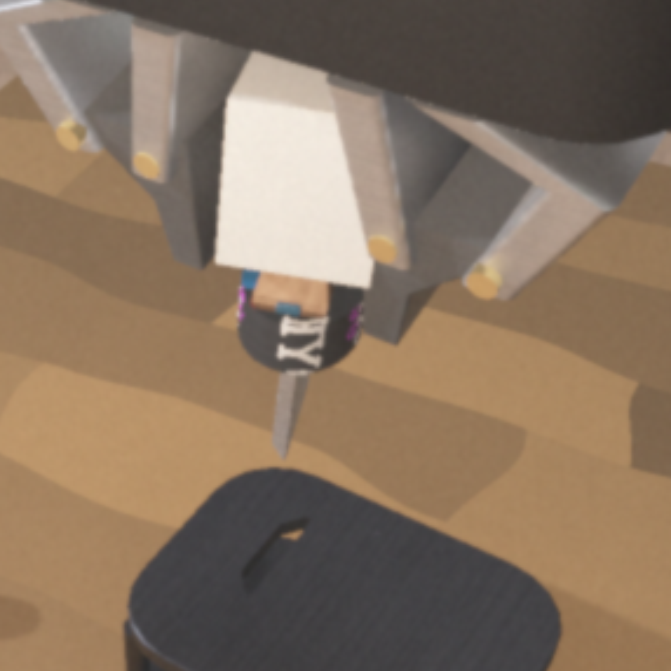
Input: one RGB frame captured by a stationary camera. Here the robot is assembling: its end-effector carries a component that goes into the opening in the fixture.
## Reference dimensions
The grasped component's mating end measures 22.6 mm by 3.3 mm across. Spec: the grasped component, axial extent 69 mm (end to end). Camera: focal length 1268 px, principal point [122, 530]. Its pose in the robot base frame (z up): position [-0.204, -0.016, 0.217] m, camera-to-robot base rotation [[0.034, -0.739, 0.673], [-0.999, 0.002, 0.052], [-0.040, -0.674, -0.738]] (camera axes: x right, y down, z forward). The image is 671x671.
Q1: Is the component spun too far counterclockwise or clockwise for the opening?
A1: Counterclockwise

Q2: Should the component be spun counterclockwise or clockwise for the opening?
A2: Clockwise

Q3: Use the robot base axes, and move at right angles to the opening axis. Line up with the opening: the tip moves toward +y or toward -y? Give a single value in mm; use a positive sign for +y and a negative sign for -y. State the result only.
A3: 1.9

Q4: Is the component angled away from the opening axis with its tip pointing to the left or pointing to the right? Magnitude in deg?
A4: 2° left

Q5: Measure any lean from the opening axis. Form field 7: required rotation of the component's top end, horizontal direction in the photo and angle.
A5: Left, 2°

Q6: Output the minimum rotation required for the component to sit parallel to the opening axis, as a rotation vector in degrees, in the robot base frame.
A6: [-3, -5, 0]

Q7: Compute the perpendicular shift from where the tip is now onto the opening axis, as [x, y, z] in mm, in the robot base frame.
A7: [-6.1, 1.9, 0.0]

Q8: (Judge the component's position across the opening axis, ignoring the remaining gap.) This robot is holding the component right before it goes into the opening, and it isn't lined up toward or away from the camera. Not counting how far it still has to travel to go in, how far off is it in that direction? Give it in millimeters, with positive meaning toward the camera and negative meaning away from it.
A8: -6.3 mm

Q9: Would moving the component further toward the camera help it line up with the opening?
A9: Yes

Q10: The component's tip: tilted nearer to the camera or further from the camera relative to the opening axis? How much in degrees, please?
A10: 5° nearer

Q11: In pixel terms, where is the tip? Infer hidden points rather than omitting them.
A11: [287, 423]

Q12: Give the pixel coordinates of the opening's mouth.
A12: [271, 551]

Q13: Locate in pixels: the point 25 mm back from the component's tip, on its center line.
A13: [302, 308]

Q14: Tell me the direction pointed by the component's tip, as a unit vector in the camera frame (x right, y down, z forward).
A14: [-0.01, 0.73, 0.68]

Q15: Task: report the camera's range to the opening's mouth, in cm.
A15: 25.2 cm

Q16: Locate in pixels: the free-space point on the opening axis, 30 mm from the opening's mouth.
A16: [279, 441]

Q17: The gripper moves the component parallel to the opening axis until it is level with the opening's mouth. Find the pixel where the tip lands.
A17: [279, 528]

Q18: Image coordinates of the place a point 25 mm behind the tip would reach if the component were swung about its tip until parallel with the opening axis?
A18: [295, 315]
